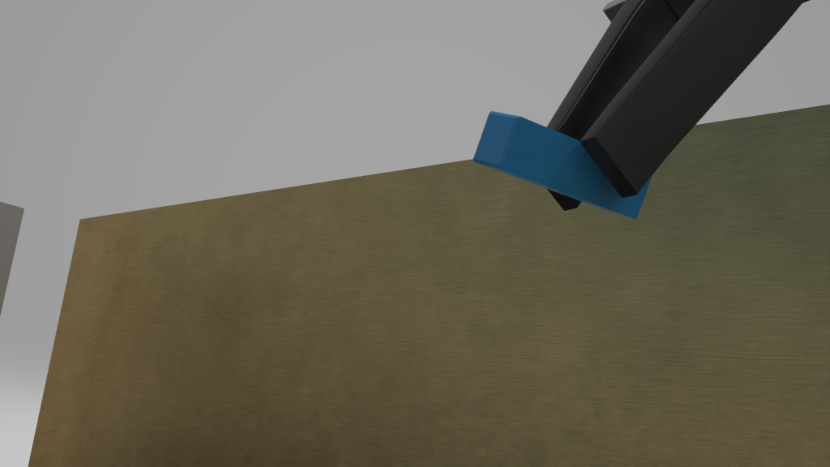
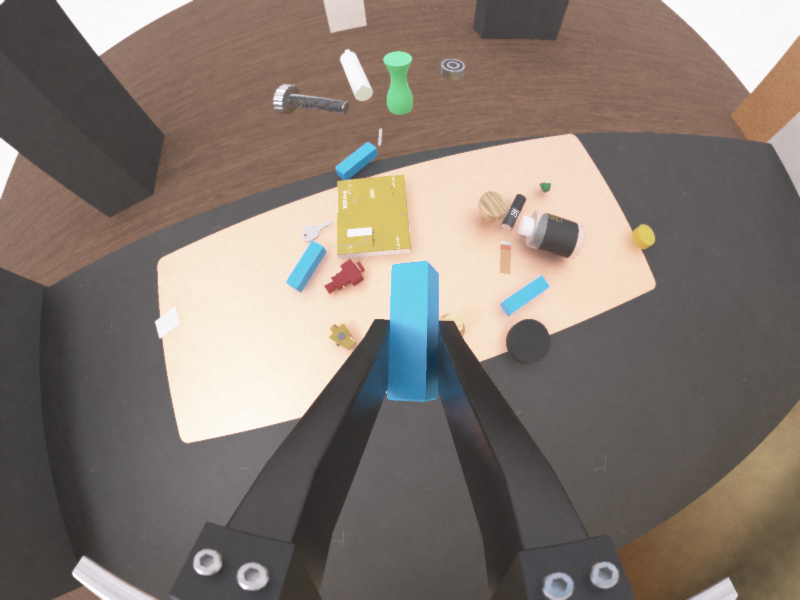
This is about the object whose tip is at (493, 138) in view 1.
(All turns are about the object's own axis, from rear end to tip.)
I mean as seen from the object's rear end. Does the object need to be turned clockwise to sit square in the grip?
yes
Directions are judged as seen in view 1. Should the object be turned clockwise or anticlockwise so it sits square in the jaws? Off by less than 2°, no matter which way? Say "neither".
anticlockwise
